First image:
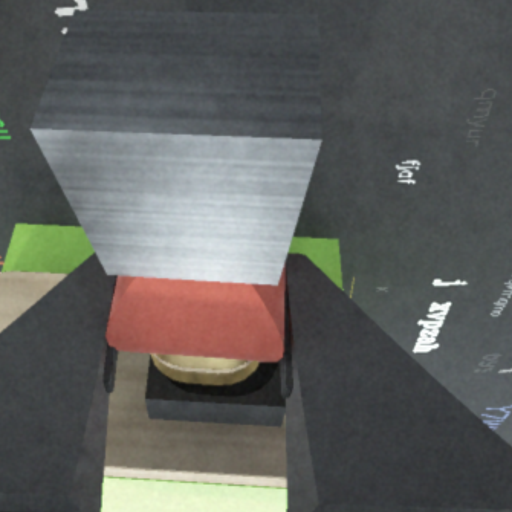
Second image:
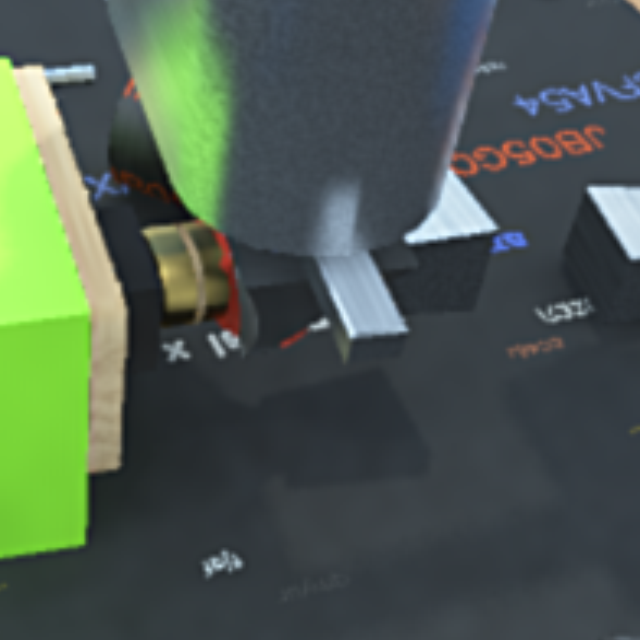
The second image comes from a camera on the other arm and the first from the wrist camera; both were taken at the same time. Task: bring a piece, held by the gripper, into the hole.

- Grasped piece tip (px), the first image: [206, 345]
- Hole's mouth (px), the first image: [218, 351]
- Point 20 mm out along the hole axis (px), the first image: [220, 299]
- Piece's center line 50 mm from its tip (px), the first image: [192, 168]
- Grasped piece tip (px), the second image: [150, 279]
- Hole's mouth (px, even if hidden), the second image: [144, 287]
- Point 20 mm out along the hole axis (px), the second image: [242, 274]
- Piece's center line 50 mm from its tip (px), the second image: [386, 242]
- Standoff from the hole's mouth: 1.8 mm
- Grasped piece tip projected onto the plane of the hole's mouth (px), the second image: [141, 280]
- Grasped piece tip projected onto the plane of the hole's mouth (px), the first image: [206, 349]

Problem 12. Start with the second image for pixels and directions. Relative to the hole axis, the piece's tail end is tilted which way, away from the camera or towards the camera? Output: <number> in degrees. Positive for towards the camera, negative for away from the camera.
-2

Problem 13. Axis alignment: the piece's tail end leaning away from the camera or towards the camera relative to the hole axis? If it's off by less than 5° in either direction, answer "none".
none

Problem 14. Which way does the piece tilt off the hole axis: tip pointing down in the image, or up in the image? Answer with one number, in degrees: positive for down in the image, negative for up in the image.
1

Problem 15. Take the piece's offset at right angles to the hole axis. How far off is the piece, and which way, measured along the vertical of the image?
1.3 mm toward the top

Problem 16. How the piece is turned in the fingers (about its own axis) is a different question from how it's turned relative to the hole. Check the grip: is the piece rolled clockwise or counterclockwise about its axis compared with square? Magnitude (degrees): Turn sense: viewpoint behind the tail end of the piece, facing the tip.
Clockwise, 4°

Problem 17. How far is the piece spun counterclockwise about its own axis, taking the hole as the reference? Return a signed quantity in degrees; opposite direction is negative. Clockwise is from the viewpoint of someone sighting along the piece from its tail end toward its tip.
-2

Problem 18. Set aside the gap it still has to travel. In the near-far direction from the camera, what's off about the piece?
It's too far from the camera.

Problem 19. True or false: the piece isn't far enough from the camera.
False

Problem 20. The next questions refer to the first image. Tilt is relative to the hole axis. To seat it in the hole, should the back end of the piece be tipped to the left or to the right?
right

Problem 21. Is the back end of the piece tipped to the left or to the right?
left
